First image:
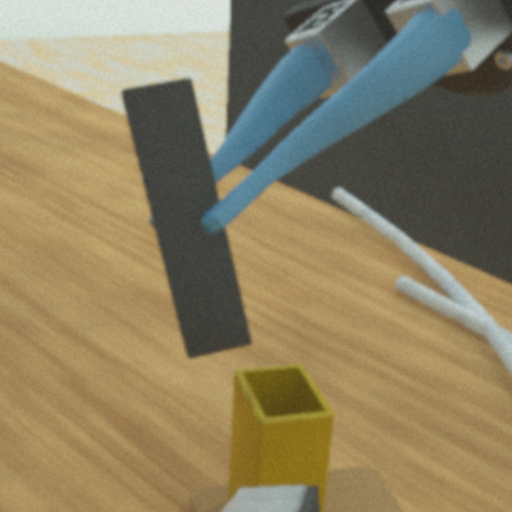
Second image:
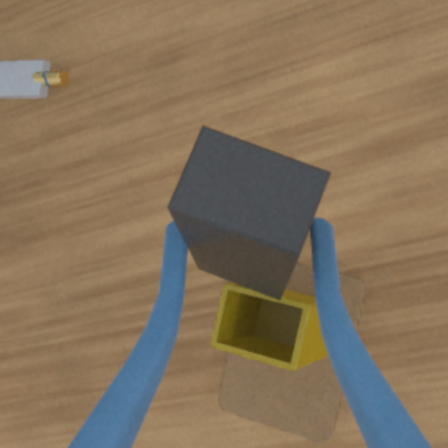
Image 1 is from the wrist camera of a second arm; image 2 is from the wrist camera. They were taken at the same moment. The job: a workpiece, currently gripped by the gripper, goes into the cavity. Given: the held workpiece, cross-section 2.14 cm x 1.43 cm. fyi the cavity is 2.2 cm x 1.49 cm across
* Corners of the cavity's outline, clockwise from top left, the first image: (241, 372), (298, 366), (326, 411), (266, 417)
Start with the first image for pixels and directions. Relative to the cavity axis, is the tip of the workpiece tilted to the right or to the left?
Right
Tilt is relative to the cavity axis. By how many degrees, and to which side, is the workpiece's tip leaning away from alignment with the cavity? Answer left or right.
15 degrees, right
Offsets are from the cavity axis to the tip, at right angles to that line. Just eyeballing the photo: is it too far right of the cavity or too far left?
It's too far left.
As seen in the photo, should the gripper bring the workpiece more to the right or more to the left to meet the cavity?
It should bring it more to the right.
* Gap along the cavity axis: 16 mm
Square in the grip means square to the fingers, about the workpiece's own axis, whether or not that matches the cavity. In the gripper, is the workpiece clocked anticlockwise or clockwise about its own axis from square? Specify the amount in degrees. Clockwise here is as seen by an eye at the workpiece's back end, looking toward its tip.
21° clockwise
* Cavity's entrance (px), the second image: (258, 325)
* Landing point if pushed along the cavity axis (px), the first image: (214, 400)
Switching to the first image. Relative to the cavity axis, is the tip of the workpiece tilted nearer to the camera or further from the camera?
Nearer
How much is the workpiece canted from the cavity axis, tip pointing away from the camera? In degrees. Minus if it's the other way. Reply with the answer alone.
-14
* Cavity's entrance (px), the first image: (283, 391)
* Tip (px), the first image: (216, 342)
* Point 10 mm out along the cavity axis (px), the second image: (246, 327)
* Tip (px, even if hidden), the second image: (249, 258)
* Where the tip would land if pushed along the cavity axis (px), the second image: (268, 262)
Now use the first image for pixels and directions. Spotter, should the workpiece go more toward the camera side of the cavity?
No
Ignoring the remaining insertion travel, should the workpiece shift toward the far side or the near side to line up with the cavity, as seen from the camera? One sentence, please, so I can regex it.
It should shift toward the far side.
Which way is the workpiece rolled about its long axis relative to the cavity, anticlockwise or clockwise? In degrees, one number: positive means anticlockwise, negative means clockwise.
-7
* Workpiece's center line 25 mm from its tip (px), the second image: (249, 236)
